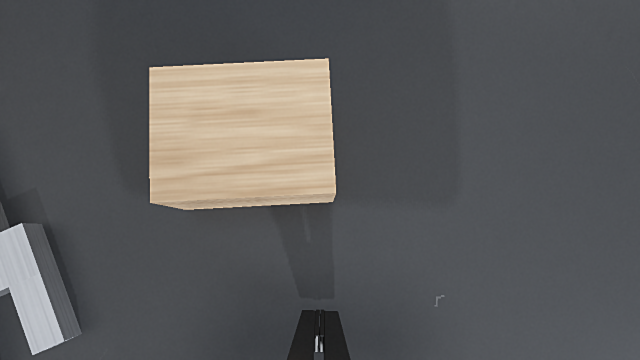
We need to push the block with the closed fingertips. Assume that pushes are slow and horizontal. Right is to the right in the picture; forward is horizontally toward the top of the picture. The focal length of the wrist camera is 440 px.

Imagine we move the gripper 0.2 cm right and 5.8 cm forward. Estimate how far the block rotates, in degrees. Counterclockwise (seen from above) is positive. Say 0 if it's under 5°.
15
